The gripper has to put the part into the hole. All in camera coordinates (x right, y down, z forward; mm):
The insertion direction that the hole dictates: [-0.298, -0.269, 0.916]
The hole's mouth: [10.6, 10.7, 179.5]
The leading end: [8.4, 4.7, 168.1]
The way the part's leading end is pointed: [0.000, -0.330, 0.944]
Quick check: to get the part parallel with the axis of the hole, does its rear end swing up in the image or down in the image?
Up
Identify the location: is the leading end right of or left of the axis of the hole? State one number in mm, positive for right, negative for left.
-5
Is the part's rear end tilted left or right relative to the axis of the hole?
Left
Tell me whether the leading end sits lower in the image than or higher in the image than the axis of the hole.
Higher
